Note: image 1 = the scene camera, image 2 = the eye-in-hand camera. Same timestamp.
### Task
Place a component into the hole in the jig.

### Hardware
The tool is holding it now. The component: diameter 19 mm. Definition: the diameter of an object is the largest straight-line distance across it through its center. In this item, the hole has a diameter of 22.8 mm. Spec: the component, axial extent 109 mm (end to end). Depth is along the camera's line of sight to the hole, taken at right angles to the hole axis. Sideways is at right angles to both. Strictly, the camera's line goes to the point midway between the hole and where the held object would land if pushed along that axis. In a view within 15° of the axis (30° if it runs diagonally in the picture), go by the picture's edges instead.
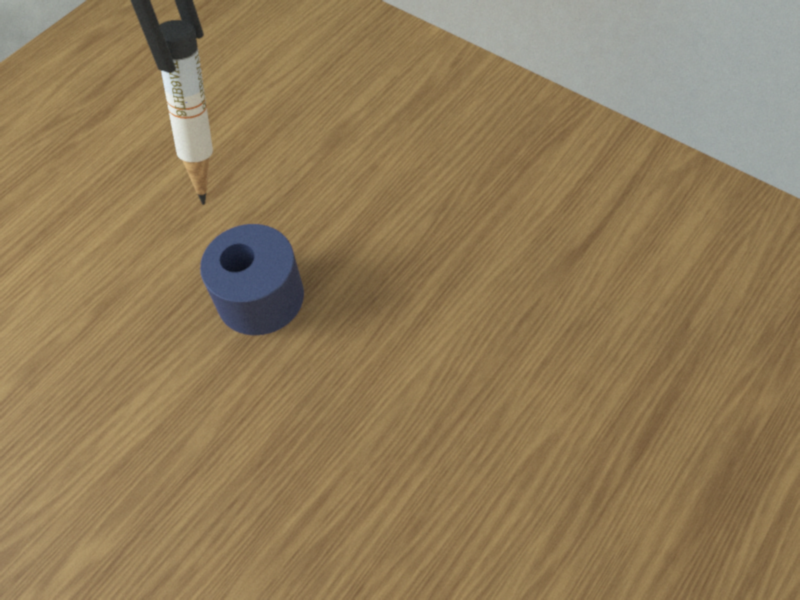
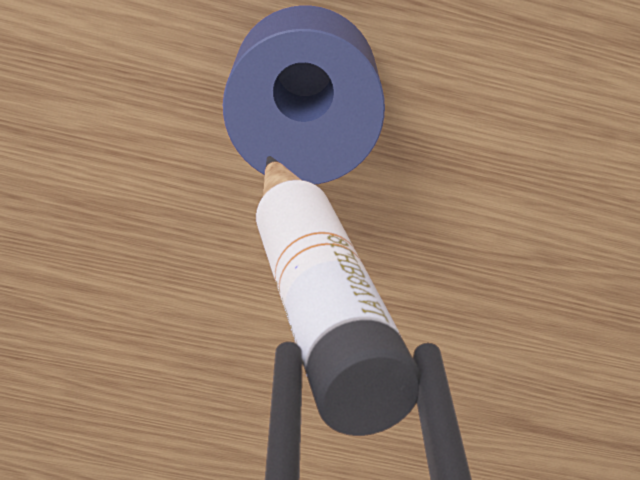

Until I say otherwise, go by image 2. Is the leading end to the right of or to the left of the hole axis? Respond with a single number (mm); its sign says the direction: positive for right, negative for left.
-9

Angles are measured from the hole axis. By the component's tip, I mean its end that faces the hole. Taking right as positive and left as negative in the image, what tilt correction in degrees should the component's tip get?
12.4°

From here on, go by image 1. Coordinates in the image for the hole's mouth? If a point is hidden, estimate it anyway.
(237, 257)

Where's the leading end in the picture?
(203, 203)

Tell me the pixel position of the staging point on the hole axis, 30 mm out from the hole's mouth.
(226, 230)

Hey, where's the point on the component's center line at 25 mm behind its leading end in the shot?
(197, 169)

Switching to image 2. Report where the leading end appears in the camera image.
(269, 158)

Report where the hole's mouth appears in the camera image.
(303, 92)

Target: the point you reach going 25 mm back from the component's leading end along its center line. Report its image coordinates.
(284, 194)

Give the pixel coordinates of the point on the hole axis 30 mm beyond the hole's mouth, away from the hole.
(301, 118)

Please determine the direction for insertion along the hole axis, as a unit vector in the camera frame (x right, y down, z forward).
[0.00, -0.46, 0.89]

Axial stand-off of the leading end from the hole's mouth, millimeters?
67 mm

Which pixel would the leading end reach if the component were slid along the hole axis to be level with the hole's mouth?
(279, 92)

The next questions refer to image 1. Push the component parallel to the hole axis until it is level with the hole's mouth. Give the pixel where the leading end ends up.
(230, 268)

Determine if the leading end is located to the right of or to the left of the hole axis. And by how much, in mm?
left, 7 mm

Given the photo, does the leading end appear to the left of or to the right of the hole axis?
left

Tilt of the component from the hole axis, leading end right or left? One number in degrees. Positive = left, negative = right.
9.6

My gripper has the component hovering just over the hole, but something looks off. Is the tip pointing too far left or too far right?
Too far left.
